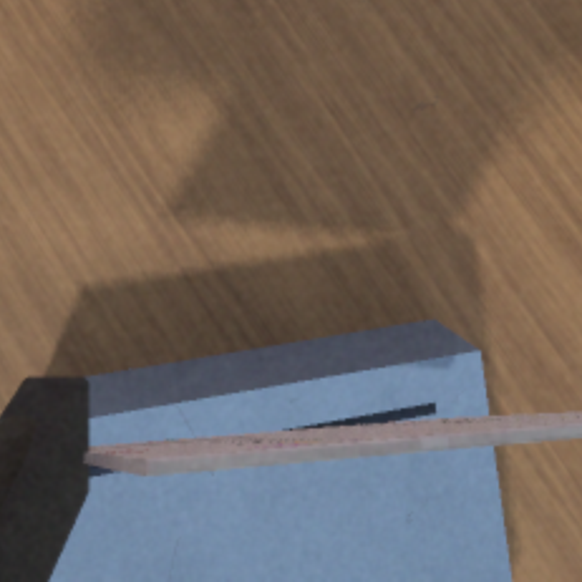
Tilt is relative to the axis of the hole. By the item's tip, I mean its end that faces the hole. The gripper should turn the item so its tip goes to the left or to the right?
So the tip goes to the right.
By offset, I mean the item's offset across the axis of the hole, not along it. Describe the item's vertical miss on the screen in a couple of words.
Too far up
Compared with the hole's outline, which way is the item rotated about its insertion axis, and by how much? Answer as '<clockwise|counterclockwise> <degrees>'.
clockwise 6
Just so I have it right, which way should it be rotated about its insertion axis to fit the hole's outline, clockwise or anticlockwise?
Anticlockwise
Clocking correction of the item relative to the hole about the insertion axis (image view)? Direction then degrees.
CCW 6 deg
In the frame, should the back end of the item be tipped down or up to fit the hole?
down
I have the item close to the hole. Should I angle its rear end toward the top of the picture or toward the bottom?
Bottom
